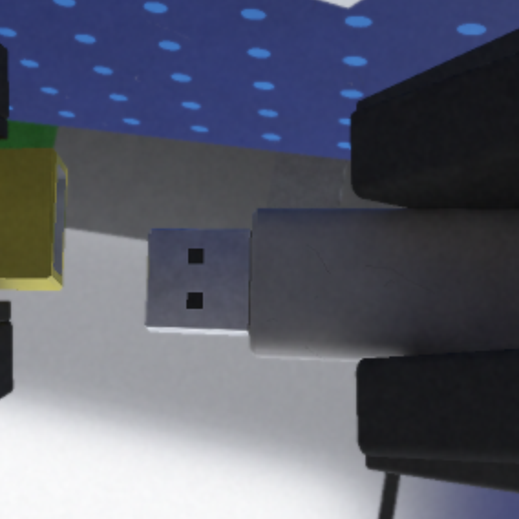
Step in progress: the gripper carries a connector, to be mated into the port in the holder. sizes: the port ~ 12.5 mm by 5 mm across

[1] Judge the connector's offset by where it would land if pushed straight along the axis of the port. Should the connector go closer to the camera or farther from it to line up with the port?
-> Closer

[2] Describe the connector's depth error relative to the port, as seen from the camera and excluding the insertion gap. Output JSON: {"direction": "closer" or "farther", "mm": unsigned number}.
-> {"direction": "farther", "mm": 6.5}

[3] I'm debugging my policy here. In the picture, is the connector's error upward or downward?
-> Downward
